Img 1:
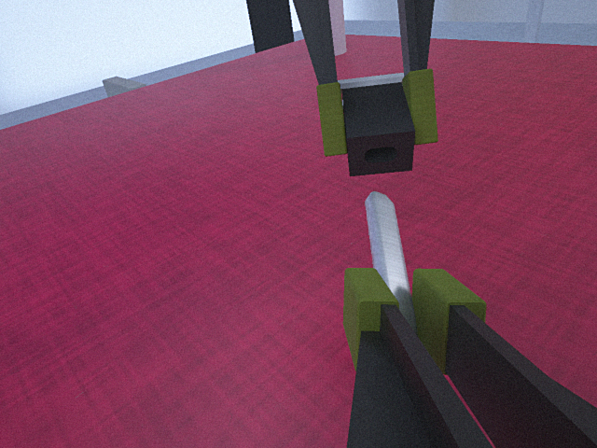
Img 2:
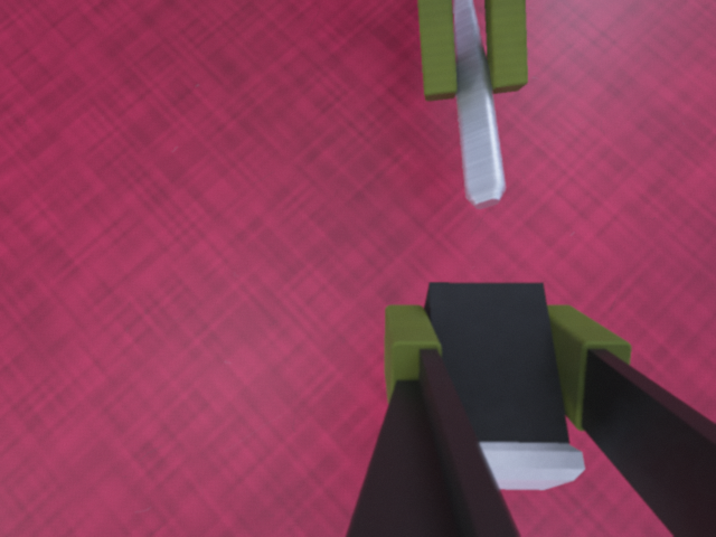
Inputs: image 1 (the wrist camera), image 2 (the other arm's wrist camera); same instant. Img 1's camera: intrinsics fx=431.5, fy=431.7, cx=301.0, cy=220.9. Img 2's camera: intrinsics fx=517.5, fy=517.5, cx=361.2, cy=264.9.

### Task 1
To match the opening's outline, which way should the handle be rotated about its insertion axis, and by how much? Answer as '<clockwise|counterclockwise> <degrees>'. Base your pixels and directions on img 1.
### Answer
counterclockwise 32

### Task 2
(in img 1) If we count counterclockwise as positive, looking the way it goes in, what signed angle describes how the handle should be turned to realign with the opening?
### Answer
32°

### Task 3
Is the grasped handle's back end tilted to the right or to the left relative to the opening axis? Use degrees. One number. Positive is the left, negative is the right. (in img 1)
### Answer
0

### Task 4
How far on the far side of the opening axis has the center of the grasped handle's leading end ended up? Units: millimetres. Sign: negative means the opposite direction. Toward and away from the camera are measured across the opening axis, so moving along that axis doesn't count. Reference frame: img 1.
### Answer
-4.2

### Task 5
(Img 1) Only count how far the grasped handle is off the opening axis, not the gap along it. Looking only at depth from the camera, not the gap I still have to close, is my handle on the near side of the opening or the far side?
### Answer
It's on the near side.

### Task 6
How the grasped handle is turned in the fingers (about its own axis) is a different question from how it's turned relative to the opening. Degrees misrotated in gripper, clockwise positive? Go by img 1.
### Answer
+23°
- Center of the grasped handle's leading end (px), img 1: x=378, y=196
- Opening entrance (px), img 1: x=380, y=155
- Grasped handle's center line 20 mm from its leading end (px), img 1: x=385, y=238
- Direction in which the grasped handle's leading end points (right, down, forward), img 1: [0.00, -0.75, 0.66]
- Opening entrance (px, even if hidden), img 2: x=478, y=300
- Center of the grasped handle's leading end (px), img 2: x=486, y=203
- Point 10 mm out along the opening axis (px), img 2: x=474, y=265
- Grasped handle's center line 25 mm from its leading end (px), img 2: x=478, y=133
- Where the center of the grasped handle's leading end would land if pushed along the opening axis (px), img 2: x=497, y=294
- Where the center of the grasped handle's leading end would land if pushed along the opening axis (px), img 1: x=370, y=148

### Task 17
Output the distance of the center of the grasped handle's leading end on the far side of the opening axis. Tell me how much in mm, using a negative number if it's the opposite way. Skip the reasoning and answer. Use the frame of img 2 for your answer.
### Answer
-2.7

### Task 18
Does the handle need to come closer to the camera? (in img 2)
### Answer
No.
